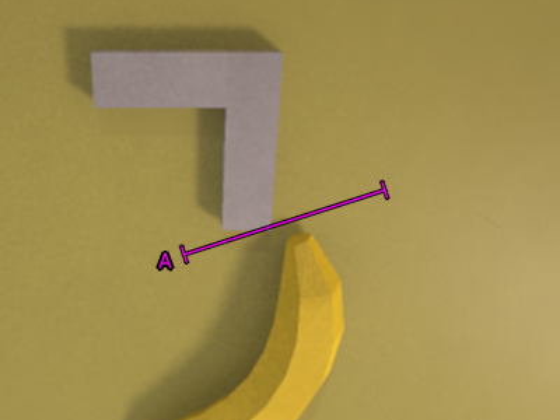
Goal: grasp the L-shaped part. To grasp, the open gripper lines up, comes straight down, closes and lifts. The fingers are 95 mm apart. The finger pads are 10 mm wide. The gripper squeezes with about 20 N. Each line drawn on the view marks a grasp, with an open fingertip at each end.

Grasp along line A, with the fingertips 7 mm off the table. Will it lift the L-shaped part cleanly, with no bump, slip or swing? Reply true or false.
false
